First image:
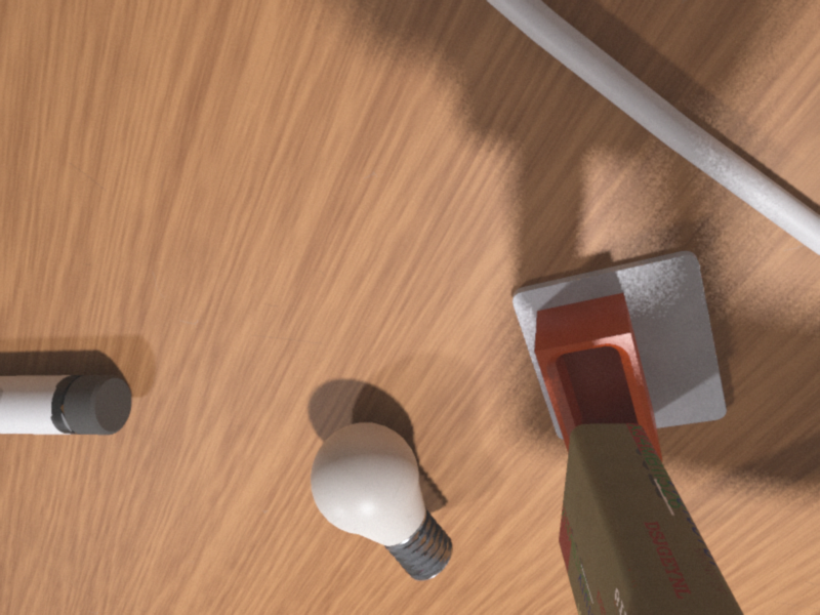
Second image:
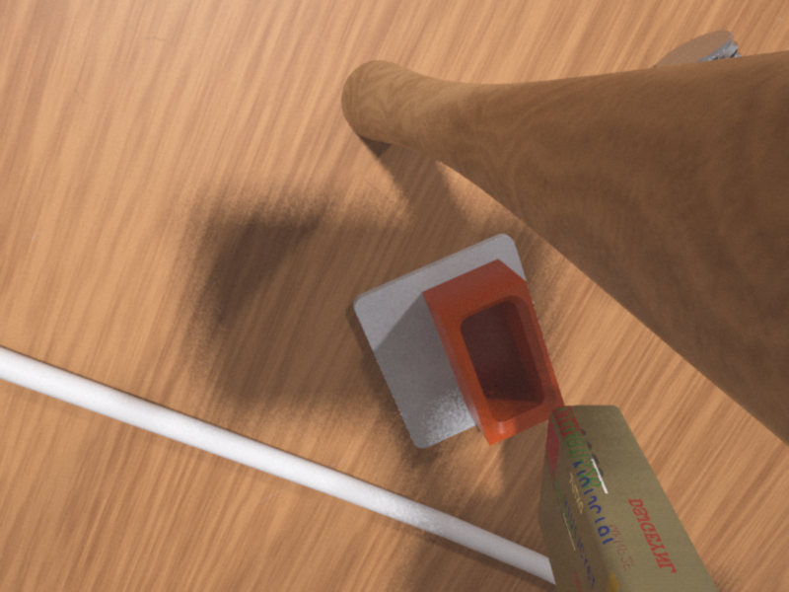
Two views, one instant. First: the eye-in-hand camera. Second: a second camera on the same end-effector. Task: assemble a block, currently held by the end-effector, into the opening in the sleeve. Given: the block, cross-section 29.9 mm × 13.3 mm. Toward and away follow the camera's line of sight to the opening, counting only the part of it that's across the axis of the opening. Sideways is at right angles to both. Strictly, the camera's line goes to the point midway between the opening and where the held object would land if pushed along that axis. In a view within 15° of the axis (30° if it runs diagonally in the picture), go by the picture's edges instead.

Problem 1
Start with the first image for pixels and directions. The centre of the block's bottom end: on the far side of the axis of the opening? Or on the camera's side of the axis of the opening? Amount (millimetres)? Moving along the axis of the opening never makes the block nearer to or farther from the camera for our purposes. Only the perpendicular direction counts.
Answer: 6.6 mm to the camera's side
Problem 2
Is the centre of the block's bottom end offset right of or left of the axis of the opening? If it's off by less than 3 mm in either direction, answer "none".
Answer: none
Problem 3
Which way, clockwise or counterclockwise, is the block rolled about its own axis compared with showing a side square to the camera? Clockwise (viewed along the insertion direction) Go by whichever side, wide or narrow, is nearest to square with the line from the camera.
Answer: Clockwise
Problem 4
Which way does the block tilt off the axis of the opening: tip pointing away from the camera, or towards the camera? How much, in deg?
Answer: 3° away
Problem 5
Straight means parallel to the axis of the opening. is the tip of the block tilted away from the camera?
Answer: yes
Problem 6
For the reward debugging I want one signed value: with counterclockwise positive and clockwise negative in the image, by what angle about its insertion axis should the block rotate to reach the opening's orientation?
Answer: 19°
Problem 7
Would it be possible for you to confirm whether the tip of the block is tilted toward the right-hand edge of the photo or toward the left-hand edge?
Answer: It is tilted toward the left-hand edge.
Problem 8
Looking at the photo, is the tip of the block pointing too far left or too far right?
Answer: It's pointing too far left.
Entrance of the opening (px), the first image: (600, 408)
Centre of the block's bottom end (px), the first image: (599, 488)
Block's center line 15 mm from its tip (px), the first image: (622, 549)
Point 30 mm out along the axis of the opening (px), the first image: (607, 507)
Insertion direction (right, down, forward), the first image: [0.20, -0.51, 0.84]
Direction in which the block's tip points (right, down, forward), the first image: [0.00, -0.43, 0.90]
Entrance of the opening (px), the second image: (507, 367)
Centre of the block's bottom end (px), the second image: (576, 467)
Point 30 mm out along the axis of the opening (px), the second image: (564, 437)
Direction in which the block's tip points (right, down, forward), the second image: [0.00, -0.43, 0.90]
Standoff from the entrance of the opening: 31.5 mm
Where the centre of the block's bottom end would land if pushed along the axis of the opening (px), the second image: (515, 389)
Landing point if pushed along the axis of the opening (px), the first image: (592, 385)
